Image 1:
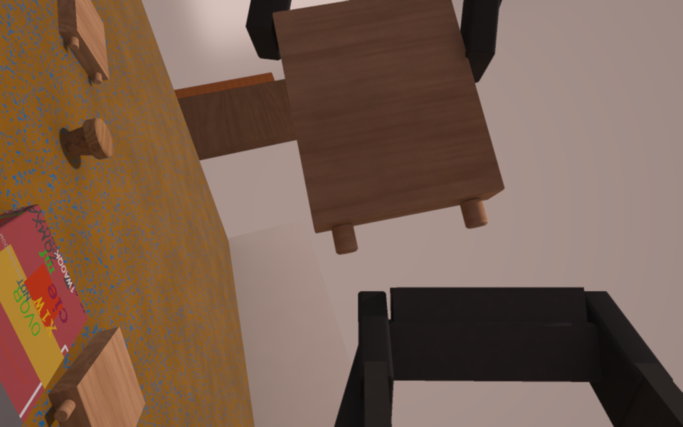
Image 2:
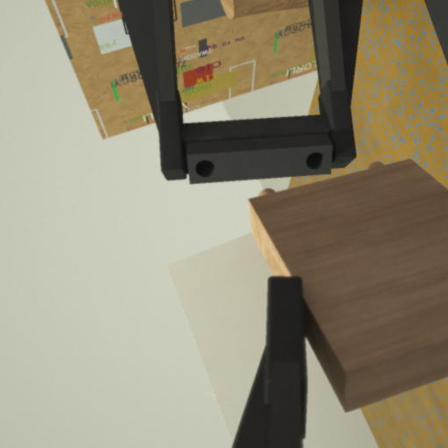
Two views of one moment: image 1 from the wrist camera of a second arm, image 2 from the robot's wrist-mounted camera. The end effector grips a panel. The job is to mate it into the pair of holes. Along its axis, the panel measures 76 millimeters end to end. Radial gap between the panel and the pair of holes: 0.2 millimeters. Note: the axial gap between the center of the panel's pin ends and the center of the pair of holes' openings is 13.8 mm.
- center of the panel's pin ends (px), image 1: (413, 239)
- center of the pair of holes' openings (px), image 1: (481, 287)
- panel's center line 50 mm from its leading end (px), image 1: (376, 84)
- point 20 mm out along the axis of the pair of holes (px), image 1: (477, 217)
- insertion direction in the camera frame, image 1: [0.00, 0.98, -0.18]
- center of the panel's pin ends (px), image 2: (321, 182)
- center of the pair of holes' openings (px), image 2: (260, 164)
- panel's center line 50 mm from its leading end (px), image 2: (400, 276)
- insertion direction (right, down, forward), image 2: [-0.11, -0.52, 0.85]
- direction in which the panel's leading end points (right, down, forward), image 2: [-0.31, -0.49, 0.81]
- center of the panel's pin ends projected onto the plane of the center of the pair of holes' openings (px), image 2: (313, 162)
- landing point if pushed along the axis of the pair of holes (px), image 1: (414, 287)
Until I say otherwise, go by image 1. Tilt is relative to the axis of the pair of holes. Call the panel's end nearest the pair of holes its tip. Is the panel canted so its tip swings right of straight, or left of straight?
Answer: Right
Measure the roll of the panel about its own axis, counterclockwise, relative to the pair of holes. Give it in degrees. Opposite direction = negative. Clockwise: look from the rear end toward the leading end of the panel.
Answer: 3.8
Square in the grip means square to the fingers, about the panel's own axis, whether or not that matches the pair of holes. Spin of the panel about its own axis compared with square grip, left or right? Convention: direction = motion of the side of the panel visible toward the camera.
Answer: right
